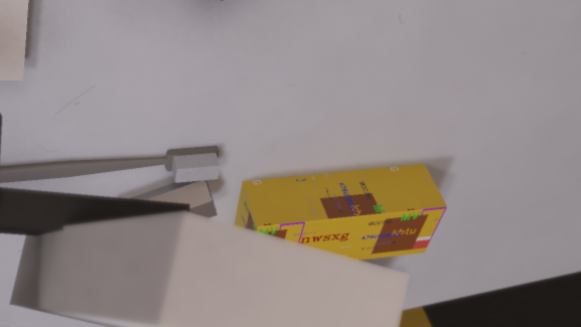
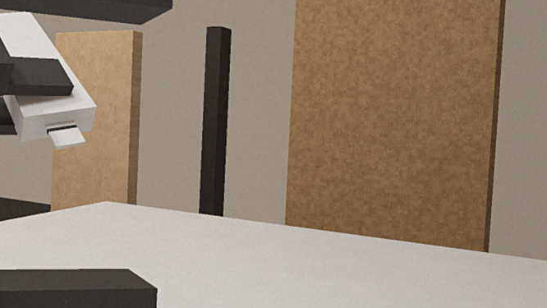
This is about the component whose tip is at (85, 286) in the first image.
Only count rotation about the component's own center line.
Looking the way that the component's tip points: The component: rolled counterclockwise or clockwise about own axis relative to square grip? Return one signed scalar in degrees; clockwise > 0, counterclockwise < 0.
+10
